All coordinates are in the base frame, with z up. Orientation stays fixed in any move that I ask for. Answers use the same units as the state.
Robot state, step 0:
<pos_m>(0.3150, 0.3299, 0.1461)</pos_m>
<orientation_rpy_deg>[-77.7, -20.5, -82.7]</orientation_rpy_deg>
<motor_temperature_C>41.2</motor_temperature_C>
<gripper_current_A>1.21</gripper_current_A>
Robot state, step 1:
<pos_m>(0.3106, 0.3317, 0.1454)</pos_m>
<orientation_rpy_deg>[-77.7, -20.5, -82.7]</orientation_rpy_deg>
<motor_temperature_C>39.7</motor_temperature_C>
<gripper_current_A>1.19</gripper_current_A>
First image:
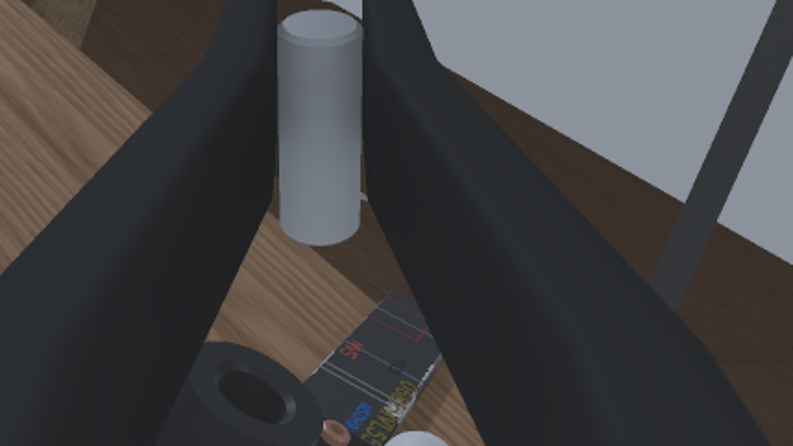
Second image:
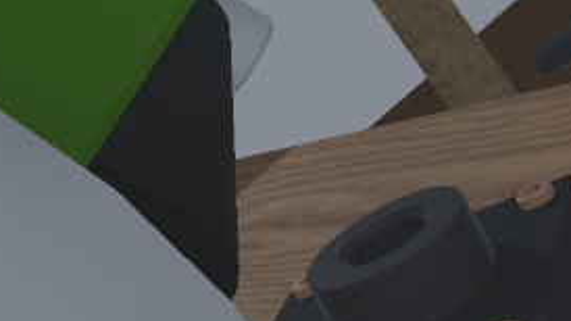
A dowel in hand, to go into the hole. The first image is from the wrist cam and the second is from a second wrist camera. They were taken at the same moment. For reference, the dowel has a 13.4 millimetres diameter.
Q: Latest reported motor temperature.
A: 39.7 C
